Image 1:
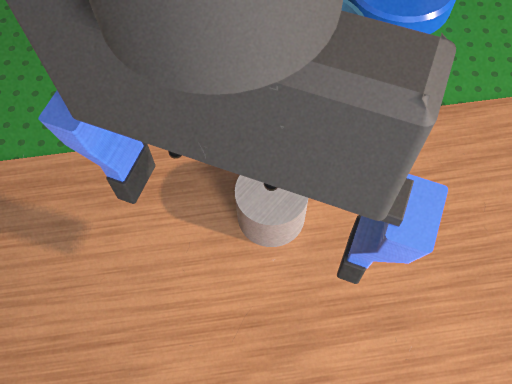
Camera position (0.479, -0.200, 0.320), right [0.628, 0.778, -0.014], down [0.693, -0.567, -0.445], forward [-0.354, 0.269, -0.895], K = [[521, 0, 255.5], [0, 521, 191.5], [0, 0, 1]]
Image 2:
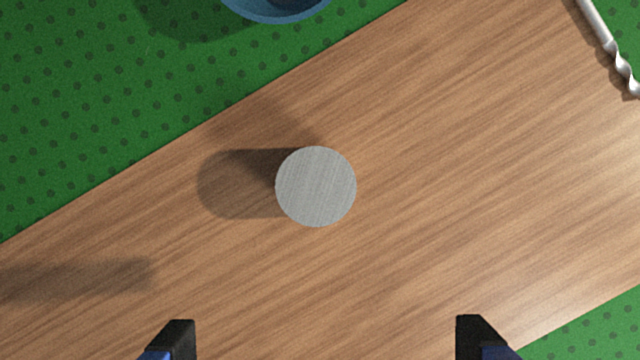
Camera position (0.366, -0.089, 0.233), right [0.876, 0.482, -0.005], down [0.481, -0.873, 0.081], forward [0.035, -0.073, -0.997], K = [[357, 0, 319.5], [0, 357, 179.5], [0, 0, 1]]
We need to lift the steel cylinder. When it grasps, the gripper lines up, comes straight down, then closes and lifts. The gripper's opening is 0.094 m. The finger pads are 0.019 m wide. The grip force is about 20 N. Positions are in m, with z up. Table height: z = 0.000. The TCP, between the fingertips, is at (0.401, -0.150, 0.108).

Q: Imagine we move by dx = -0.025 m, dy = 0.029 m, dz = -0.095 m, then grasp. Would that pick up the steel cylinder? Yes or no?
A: Yes

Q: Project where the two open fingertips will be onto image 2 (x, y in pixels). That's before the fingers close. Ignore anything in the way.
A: (236, 206) and (387, 203)

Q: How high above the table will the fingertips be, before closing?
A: 0.013 m

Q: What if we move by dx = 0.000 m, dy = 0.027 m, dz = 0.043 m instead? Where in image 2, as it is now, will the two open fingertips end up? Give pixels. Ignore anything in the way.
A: (186, 351) and (577, 344)

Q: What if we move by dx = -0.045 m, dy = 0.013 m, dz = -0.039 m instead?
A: (152, 233) and (353, 230)
